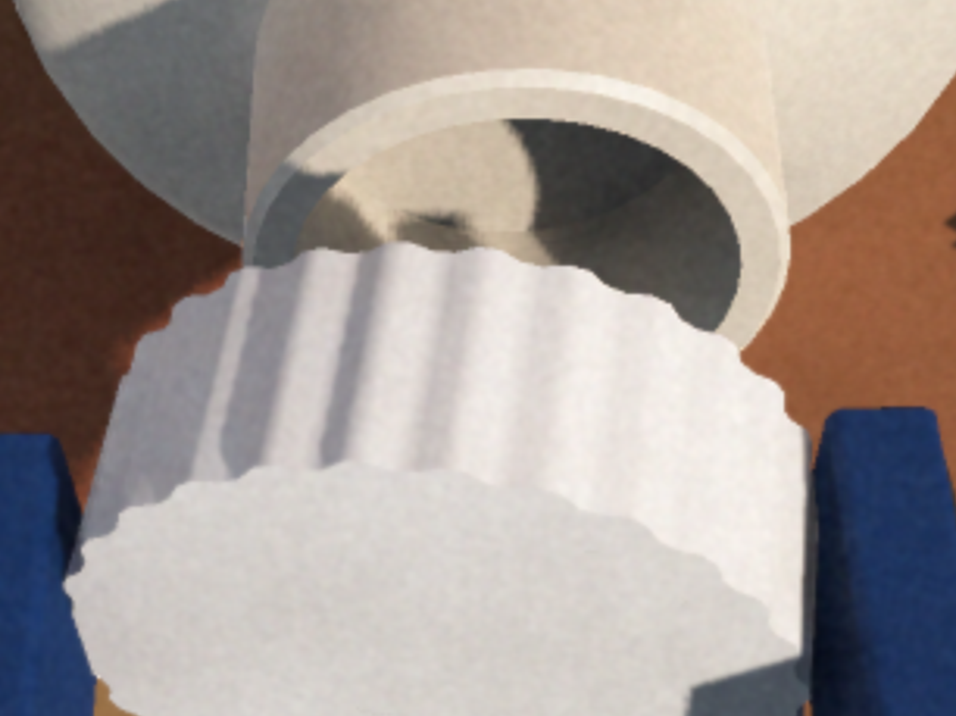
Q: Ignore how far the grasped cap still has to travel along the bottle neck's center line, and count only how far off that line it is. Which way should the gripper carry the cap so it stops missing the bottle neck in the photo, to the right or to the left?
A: It should carry it to the right.

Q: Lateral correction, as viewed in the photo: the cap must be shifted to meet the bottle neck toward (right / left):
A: Right

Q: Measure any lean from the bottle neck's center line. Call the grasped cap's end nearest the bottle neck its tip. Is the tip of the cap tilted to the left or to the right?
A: The tip is tilted to the right.

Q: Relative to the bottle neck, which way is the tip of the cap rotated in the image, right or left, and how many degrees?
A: Right, 8 degrees

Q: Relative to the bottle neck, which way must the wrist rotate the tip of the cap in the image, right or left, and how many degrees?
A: Left, 8 degrees
